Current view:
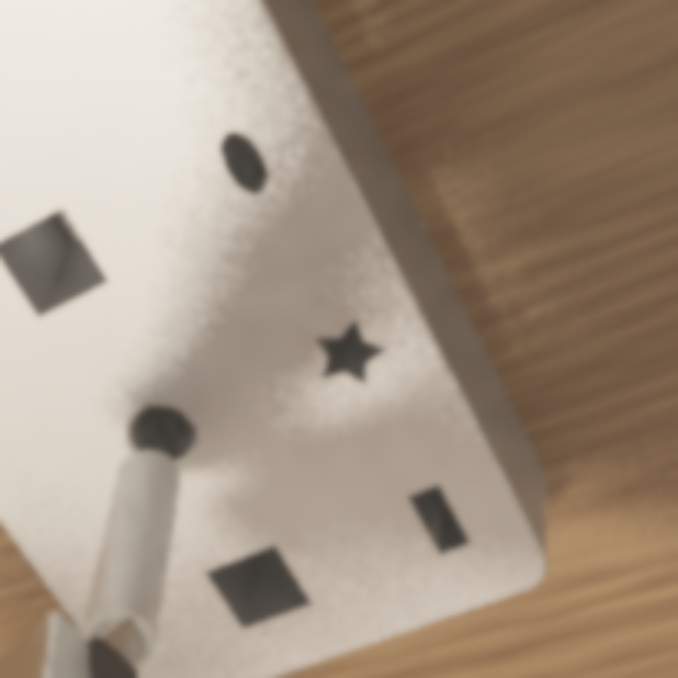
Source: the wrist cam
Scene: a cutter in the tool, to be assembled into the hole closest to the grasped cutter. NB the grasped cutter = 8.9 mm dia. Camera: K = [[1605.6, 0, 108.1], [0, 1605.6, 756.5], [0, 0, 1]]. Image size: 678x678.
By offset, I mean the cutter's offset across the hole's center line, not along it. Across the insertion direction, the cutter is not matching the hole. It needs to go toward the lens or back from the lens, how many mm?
Toward the lens, 1 mm.
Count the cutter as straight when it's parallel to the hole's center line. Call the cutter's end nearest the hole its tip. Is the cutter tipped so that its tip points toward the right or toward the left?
Its tip points toward the left.
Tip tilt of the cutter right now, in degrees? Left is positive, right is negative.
+2°
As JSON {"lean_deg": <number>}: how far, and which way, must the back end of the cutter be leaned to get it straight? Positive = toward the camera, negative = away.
{"lean_deg": -3}
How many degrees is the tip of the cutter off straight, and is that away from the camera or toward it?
3°, away from the camera
